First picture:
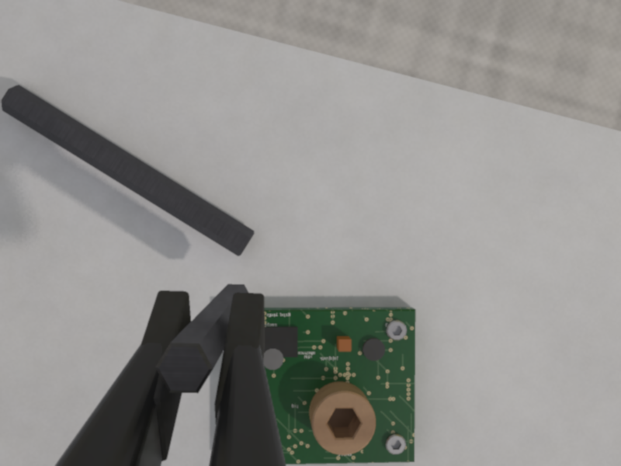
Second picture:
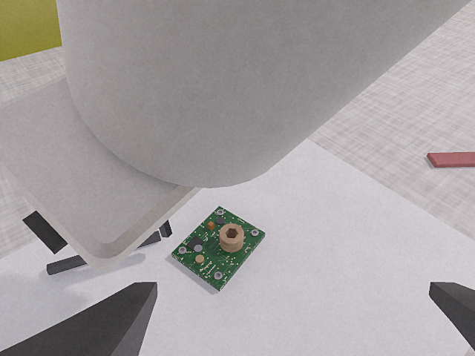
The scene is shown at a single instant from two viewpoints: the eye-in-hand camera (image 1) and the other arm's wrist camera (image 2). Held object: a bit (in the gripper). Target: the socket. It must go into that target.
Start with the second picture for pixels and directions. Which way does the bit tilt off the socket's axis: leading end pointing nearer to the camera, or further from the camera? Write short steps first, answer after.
Leading end at [166, 233]
10 mm back along its center line: [163, 224]
If it were straight, that would be at [164, 223]
The difference has a component of 0.7 px nearer to the camera
At about 1.25 px/mm, that's 0.7 / 1.25 = 0.6 mm
Its tail end leans asin(0.6 / 10) = 3° that way, so its leading end points further from the camera
Answer: Further
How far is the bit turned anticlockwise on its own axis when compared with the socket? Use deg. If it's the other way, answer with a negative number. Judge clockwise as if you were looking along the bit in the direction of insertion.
-1
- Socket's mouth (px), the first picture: [344, 423]
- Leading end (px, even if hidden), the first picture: [235, 298]
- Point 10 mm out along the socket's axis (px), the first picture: [349, 435]
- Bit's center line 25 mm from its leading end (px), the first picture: [224, 314]
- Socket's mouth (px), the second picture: [231, 232]
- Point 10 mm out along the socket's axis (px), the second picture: [231, 223]
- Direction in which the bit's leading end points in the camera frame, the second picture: [0.02, 0.67, 0.74]
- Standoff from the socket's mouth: 3.4 mm
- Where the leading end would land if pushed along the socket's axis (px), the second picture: [167, 236]
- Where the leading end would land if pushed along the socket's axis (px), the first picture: [236, 296]
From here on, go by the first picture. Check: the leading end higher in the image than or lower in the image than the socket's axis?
Higher
